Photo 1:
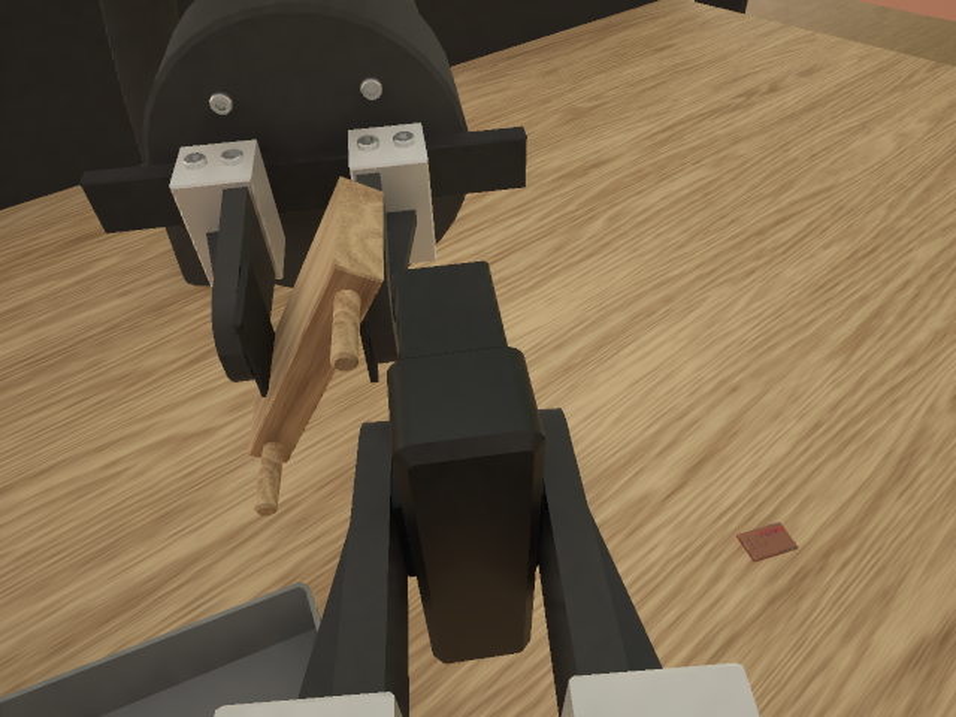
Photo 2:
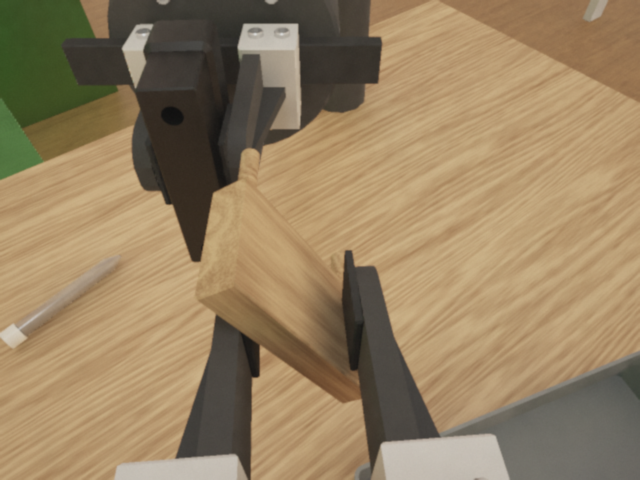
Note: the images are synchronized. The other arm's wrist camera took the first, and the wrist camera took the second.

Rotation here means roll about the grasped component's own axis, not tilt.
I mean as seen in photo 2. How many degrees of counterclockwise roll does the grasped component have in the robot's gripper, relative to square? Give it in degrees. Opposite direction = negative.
29
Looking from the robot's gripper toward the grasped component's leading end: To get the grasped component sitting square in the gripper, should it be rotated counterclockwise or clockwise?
Clockwise
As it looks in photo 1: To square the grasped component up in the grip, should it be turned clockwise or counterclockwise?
Counterclockwise
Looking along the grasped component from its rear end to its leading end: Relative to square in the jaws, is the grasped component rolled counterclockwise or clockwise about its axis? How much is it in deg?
Counterclockwise, 29°
